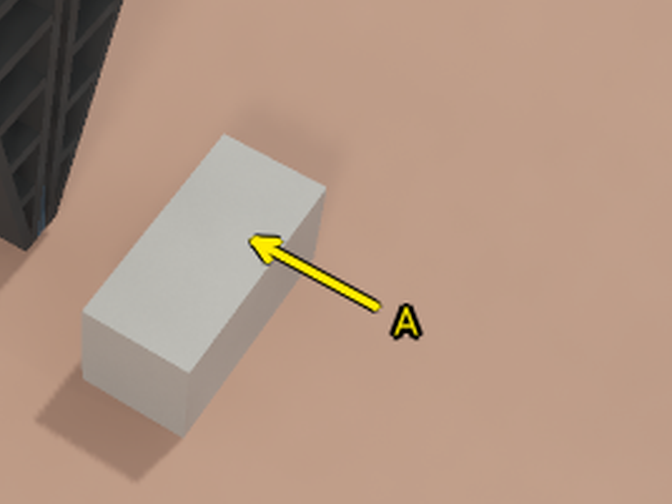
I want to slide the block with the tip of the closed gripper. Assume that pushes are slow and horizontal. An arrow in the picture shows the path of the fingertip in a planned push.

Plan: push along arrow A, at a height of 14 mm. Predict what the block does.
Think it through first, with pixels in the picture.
The push goes from [375, 306] to [255, 241].
In the picture, it goes mostly left.
The center of mass is at [204, 283]. Projected to the push's height, it's at [204, 276].
The push's line passes above the center of mass.
Pushing left, above the center of mass, turns it counterclockwise.
Answer: It slides, and turns counterclockwise by about 20° (seen from above).
